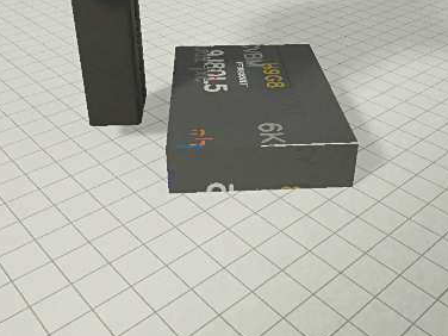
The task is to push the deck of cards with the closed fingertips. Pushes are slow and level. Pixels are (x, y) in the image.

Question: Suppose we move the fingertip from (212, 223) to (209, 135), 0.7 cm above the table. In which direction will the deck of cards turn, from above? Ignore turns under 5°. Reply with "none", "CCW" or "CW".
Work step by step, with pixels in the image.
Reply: In the image, it goes mostly up.
The center of mass is at (250, 106).
The push's line passes left of the center of mass.
Pushing up, left of the center of mass, turns it clockwise.
Answer: CW
